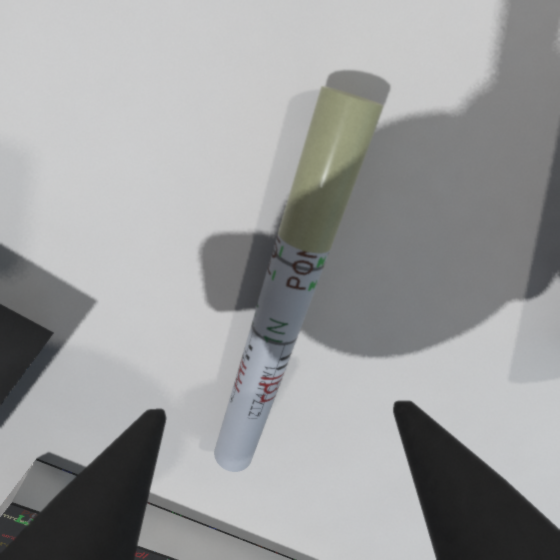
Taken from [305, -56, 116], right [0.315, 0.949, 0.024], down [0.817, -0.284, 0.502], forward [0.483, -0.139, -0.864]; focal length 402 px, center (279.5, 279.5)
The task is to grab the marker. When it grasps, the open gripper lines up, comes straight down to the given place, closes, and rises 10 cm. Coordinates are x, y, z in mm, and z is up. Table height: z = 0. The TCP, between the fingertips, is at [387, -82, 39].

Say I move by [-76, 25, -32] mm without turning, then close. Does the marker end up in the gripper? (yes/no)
no

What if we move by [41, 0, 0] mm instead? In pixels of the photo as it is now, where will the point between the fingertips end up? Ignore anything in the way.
[319, 493]

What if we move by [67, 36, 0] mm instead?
[440, 515]

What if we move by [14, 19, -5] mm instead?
[356, 413]

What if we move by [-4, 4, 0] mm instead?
[290, 395]

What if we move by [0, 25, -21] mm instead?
[354, 338]
